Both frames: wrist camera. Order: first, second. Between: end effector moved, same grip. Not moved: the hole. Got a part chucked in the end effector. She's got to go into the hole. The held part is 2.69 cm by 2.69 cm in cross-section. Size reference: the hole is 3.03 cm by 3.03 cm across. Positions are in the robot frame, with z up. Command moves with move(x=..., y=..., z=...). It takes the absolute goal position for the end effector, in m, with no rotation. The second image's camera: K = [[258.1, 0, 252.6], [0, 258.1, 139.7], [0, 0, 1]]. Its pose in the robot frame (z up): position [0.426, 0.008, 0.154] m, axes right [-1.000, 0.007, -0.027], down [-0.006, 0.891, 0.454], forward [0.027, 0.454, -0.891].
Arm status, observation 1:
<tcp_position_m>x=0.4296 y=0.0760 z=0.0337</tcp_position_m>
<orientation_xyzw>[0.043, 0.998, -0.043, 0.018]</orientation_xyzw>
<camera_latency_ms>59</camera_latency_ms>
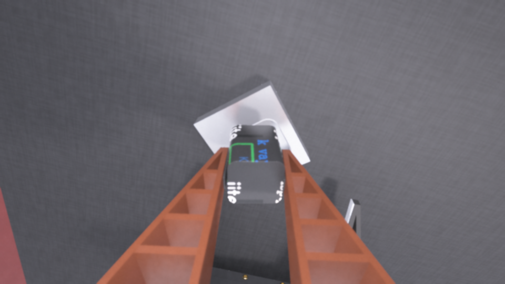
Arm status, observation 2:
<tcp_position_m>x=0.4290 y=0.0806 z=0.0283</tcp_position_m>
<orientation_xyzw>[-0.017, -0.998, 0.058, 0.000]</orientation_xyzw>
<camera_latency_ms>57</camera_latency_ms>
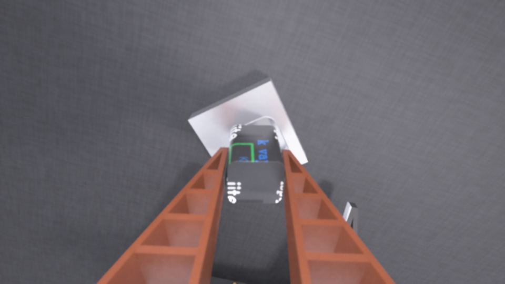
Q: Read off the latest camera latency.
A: 57 ms

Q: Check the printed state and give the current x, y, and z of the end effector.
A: x=0.4290 y=0.0806 z=0.0283

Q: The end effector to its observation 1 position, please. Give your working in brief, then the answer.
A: Now at x=0.4290 y=0.0806 z=0.0283
Move by x=0.0006 y=-0.0046 z=0.0054
x: 0.4290 + 0.0006 = 0.4296
y: 0.0806 - 0.0046 = 0.0760
z: 0.0283 + 0.0054 = 0.0337
So: move(x=0.4296, y=0.0760, z=0.0337)
